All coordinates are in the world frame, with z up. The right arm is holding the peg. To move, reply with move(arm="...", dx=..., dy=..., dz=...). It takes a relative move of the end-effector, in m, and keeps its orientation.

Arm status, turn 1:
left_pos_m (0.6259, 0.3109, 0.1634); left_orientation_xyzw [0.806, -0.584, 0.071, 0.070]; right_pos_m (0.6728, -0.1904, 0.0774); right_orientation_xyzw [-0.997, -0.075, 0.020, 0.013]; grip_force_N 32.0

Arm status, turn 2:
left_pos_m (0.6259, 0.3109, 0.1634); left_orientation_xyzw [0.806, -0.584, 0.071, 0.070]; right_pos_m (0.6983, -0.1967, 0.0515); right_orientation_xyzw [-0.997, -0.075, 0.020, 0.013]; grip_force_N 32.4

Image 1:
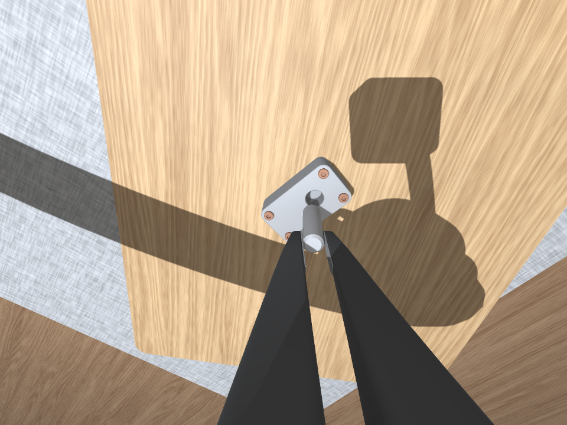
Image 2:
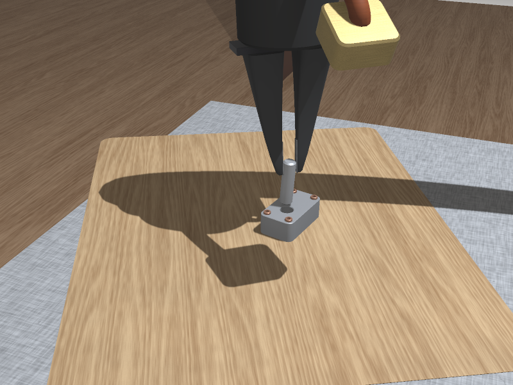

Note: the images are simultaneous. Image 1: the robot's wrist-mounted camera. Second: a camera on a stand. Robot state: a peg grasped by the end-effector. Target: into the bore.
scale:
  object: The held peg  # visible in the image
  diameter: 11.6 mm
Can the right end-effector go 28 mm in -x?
move(arm="right", dx=-0.0280, dy=0.0000, dz=0.0000)
